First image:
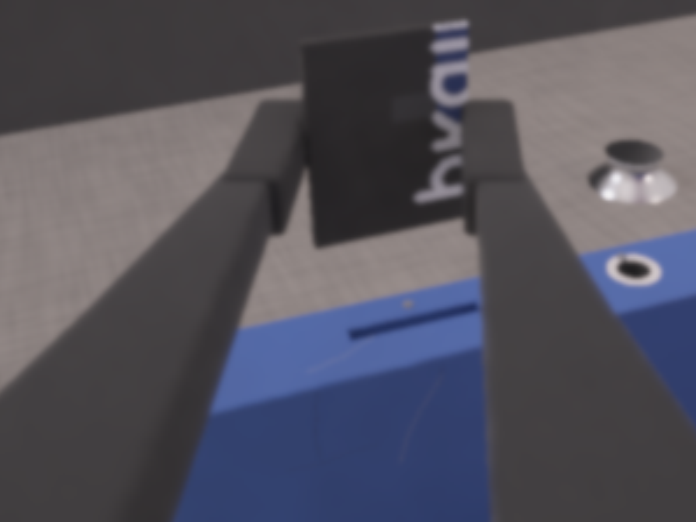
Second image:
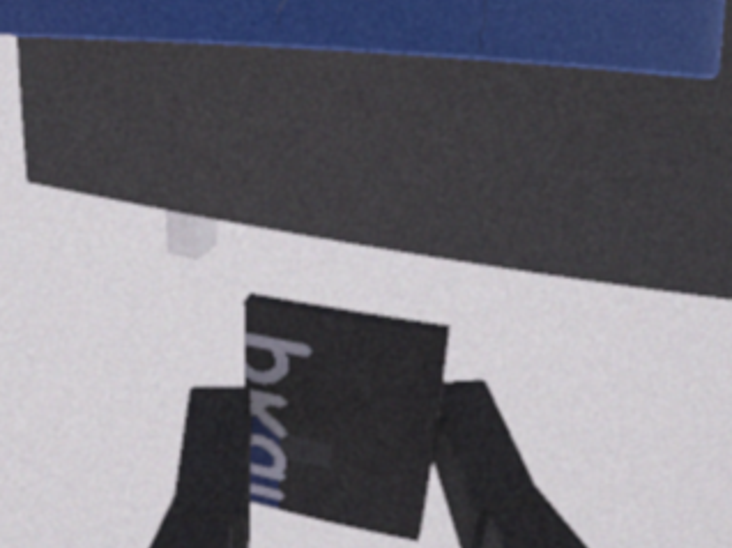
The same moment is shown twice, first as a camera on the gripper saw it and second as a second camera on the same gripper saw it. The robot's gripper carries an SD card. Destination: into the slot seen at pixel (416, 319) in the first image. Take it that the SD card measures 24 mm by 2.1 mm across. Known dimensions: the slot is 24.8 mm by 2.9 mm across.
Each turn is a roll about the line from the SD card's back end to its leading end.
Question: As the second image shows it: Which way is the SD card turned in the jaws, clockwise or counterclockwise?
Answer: clockwise
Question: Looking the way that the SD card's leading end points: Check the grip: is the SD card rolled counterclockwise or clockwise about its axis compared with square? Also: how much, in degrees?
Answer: 22 degrees counterclockwise
